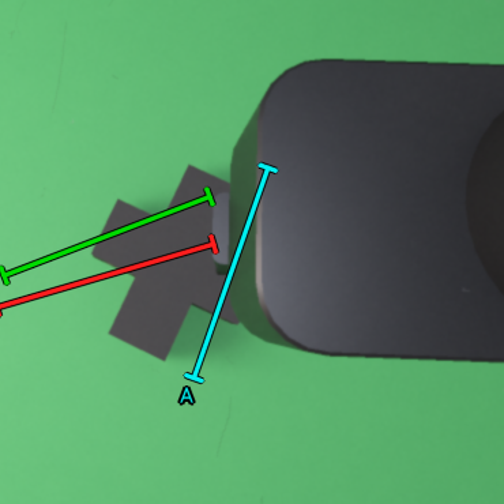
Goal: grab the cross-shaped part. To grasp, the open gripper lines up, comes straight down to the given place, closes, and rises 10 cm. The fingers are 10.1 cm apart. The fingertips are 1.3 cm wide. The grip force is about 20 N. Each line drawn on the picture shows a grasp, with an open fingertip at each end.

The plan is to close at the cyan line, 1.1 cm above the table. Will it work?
Yes.
